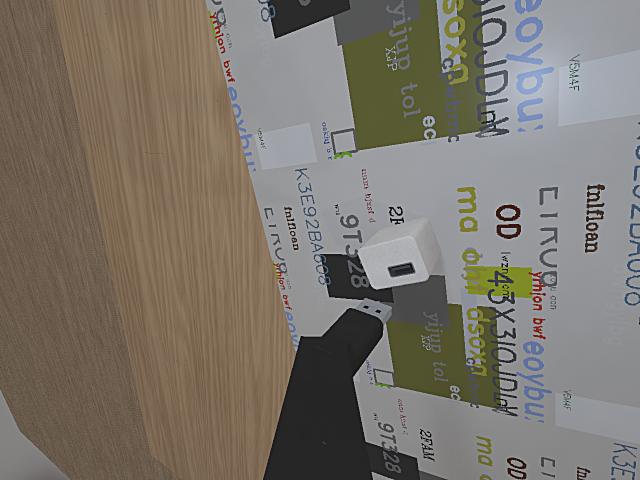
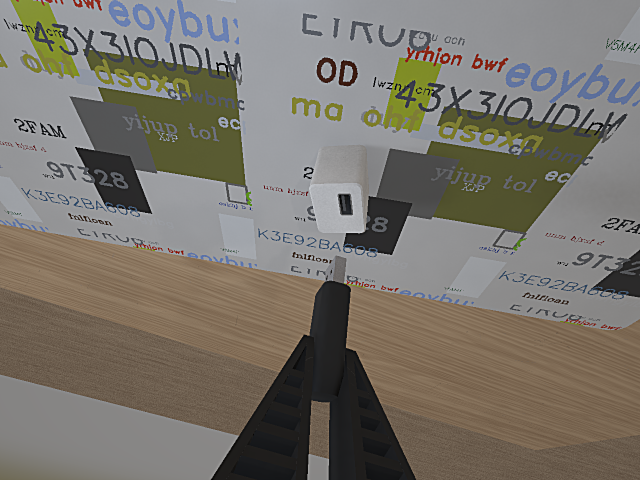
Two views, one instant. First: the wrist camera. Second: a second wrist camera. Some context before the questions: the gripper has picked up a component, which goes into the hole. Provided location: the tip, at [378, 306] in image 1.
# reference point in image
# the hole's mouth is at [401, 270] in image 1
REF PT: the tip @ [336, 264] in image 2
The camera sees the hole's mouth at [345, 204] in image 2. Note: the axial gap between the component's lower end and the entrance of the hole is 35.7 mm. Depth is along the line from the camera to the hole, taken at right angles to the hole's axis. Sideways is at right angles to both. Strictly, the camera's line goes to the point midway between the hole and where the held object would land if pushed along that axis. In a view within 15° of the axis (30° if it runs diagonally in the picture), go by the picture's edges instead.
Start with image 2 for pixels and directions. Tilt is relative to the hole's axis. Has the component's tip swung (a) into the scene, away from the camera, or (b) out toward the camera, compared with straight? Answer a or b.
b
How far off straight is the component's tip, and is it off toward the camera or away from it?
5°, toward the camera
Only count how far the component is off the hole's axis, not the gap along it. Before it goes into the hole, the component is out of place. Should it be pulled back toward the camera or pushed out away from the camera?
Pushed out
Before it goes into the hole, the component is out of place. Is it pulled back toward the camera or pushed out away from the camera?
Pulled back
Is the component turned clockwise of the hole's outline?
Yes.
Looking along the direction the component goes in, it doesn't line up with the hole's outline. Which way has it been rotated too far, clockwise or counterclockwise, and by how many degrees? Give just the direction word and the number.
clockwise 26
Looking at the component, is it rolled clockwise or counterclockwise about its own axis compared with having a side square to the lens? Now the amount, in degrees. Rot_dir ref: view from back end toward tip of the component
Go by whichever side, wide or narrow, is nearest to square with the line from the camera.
Clockwise, 15°
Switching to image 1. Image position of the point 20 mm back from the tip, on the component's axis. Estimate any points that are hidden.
[354, 334]
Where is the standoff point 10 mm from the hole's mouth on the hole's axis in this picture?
[394, 279]
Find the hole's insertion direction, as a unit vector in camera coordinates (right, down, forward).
[0.49, -0.36, 0.80]
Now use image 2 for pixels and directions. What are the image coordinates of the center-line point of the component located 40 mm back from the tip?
[323, 367]
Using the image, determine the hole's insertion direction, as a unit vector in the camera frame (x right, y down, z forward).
[0.15, -0.74, 0.65]
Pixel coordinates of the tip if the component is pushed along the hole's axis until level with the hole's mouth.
[345, 202]
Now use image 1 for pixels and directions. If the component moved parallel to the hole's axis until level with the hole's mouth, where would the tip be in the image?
[403, 269]
